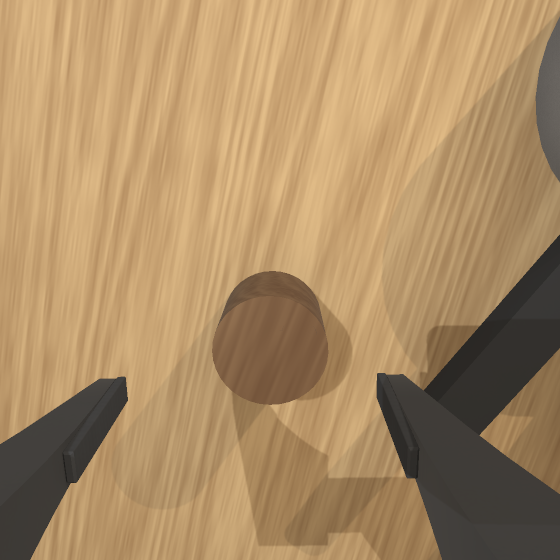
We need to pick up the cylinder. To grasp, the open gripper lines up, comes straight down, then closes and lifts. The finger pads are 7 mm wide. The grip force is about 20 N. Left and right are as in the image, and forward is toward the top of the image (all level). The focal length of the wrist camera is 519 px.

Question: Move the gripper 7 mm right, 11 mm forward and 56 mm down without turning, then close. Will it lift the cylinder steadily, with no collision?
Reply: No

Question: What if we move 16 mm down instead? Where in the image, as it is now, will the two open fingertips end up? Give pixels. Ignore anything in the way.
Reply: [143, 364] and [367, 361]

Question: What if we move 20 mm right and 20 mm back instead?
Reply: [204, 452] and [445, 449]

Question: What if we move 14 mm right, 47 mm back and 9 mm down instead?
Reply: [190, 513] and [408, 510]

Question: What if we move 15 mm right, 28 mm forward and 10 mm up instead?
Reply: [170, 299] and [452, 294]

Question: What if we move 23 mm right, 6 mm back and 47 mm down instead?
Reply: [228, 346] and [416, 343]

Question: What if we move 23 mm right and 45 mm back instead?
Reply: [216, 528] and [448, 525]
